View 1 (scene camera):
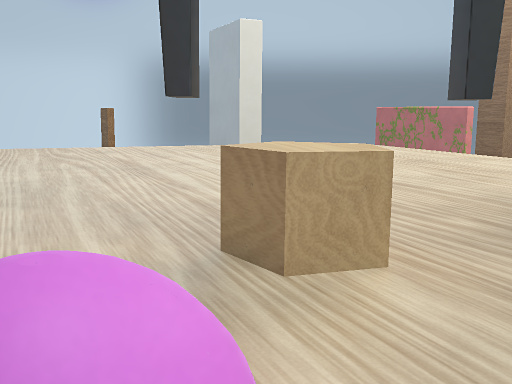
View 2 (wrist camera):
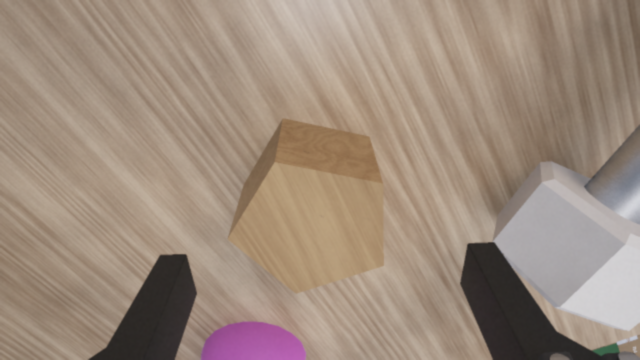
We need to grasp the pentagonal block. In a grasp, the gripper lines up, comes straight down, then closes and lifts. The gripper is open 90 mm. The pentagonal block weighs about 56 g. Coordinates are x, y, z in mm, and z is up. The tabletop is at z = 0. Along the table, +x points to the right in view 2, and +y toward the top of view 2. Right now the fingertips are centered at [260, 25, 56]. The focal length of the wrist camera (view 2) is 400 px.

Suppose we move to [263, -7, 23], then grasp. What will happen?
A finger catches its edge, and pushes it aside.

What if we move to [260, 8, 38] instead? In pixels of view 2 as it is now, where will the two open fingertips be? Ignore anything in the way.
[211, 275] and [441, 267]

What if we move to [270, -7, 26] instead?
[244, 281] and [450, 274]

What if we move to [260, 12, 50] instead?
[202, 290] and [451, 281]
